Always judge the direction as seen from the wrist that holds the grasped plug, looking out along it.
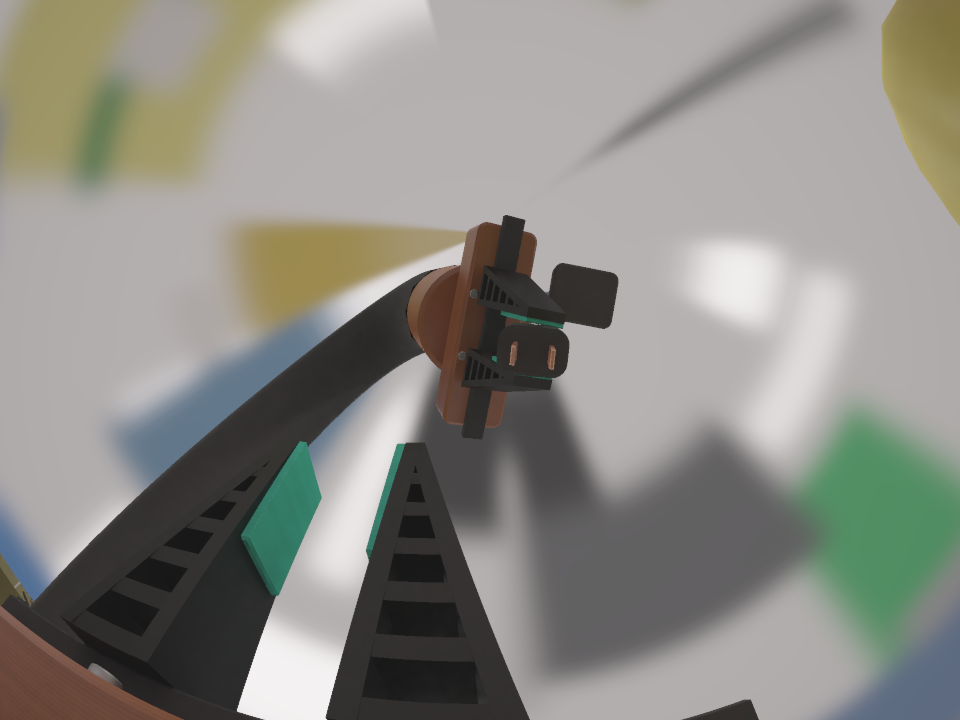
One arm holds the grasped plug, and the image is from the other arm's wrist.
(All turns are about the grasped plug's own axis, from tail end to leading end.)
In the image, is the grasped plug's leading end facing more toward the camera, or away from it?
toward

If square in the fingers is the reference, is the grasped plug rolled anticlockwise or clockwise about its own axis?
clockwise
